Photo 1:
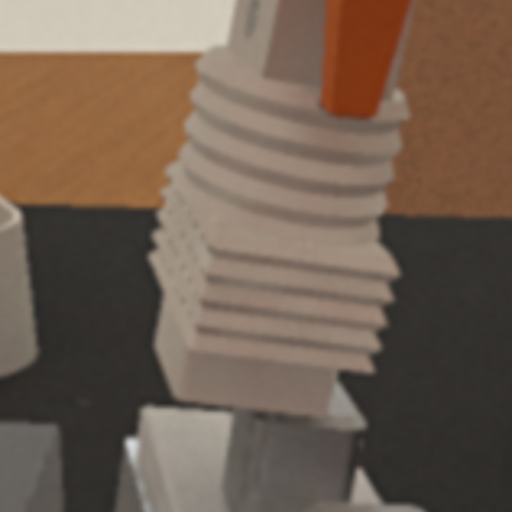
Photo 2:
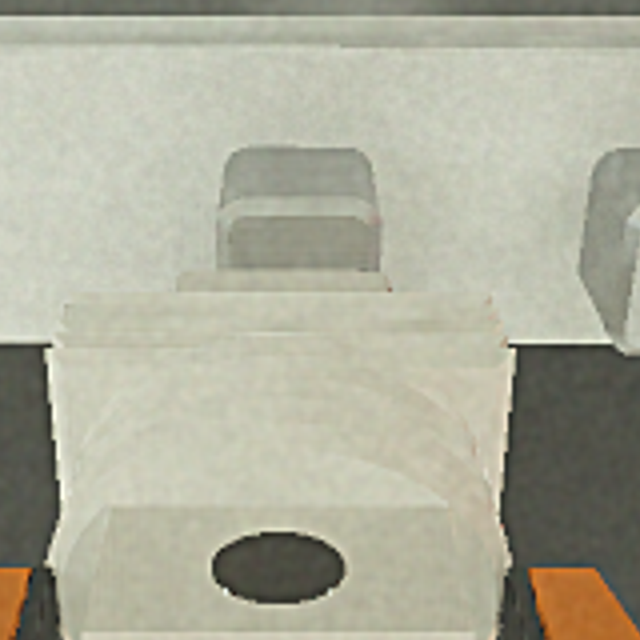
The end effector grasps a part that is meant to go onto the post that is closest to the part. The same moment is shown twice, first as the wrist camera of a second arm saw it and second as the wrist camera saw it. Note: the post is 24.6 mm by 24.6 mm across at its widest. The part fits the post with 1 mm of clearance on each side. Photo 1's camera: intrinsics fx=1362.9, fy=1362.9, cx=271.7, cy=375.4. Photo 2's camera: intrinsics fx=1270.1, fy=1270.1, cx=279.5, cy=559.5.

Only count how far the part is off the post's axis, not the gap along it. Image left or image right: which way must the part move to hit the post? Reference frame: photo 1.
Image right
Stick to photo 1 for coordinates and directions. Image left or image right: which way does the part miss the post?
Image left
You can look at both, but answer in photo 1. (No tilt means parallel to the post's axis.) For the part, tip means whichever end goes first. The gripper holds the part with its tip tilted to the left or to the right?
The tip is tilted to the left.
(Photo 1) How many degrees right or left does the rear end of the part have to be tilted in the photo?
3° left.
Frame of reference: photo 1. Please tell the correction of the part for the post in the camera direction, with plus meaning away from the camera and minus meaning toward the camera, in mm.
+1.3 mm
